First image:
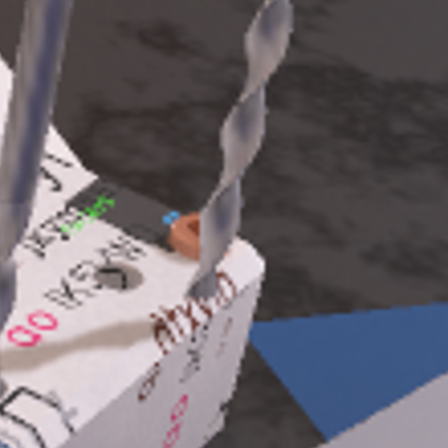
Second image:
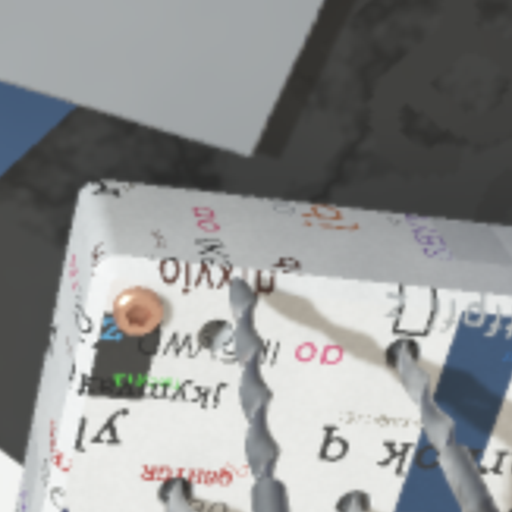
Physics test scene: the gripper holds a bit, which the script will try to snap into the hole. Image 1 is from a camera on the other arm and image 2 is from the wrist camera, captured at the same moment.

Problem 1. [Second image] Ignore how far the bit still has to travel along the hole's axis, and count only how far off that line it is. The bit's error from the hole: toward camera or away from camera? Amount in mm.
Toward camera, 7 mm.
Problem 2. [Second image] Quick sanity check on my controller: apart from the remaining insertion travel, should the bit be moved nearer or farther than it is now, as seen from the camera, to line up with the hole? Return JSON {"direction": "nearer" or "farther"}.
{"direction": "farther"}
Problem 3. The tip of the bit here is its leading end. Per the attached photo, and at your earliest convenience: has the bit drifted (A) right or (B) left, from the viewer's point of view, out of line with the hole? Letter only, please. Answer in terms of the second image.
A
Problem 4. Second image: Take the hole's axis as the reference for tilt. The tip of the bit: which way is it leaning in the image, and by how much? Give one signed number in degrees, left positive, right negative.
-7°
